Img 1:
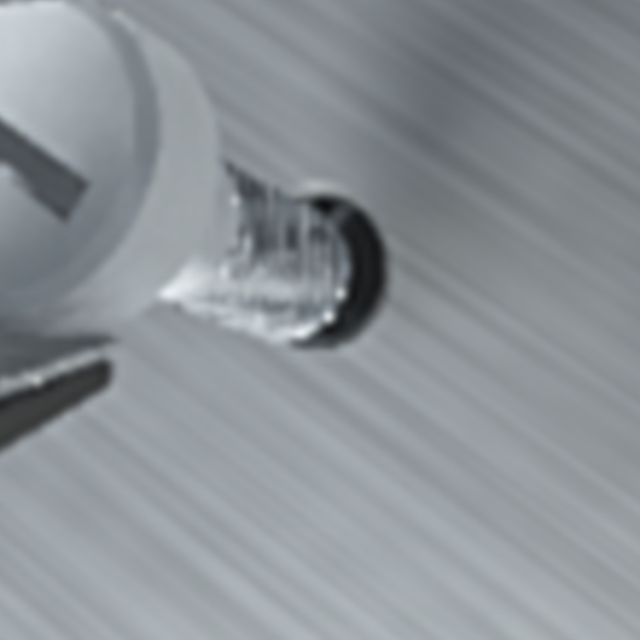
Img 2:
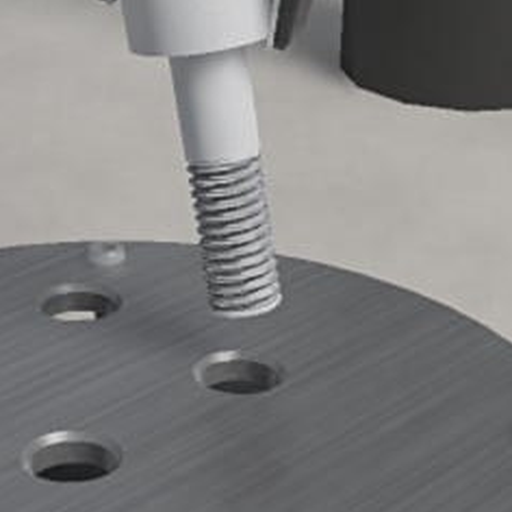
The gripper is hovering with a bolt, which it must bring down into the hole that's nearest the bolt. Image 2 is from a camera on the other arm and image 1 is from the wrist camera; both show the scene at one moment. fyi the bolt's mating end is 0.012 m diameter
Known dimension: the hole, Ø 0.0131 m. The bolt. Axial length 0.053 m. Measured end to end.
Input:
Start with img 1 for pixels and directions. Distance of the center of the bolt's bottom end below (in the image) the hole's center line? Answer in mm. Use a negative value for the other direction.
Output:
0

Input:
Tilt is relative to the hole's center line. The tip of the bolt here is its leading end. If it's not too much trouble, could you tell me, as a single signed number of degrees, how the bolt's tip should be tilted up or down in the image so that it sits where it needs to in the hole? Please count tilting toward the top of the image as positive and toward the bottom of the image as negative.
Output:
+10°

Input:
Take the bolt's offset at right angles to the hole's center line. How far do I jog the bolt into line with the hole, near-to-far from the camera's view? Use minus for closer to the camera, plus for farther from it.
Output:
+2 mm

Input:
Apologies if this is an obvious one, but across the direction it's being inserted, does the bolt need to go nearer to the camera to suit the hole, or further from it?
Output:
further

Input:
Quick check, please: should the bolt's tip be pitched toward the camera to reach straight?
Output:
Yes

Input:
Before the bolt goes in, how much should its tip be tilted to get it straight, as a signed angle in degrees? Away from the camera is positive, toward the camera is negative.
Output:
-5°
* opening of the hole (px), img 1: (316, 265)
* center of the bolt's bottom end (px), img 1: (286, 271)
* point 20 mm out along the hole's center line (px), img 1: (214, 270)
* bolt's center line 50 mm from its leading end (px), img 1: (13, 149)
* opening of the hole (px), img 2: (240, 372)
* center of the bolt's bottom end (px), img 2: (245, 305)
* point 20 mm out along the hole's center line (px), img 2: (242, 256)
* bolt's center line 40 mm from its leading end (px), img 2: (206, 48)
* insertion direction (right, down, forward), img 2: [-0.04, 0.82, 0.57]
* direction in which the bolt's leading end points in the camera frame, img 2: [0.14, 0.86, 0.49]
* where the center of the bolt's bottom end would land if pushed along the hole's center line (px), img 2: (244, 366)
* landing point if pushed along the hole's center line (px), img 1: (338, 269)

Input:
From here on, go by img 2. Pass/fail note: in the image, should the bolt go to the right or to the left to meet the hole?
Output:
To the left

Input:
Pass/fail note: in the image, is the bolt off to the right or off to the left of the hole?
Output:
Off to the right
